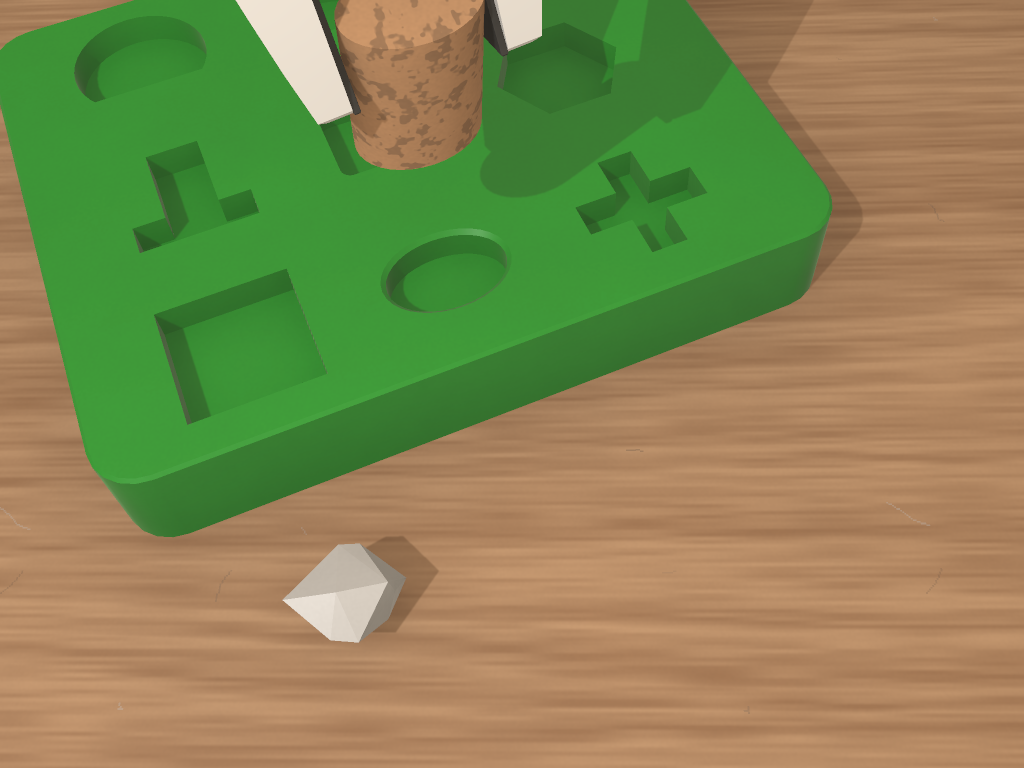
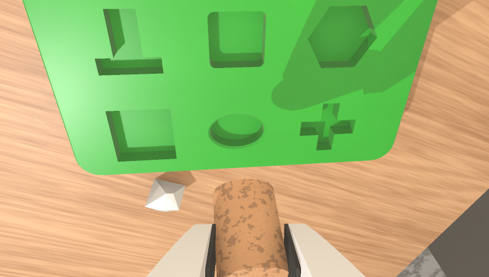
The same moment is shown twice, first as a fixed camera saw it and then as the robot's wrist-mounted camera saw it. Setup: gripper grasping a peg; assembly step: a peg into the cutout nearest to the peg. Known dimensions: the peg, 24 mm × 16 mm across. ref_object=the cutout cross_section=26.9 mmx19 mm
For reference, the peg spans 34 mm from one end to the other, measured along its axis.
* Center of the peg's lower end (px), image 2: (243, 191)
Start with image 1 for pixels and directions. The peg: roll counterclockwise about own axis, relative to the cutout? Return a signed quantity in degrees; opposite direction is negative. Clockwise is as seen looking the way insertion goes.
0
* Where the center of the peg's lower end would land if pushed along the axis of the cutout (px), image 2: (235, 132)
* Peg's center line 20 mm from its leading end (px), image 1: (413, 60)
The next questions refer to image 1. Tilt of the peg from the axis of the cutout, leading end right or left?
Left
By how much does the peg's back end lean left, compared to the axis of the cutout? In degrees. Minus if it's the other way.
-3
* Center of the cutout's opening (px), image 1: (446, 269)
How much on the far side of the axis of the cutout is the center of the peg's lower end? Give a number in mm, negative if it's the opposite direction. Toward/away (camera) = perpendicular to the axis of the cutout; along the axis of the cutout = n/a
-0.5
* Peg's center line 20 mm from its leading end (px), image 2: (248, 237)
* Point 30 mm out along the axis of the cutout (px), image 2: (243, 170)
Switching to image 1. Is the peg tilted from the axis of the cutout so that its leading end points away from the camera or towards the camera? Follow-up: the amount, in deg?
12° away
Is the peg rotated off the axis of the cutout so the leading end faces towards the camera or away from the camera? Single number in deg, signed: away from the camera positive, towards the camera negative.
12
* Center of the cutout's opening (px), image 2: (237, 131)
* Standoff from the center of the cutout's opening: 42.8 mm
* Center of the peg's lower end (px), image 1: (418, 128)
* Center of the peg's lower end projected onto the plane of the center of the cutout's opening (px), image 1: (441, 272)
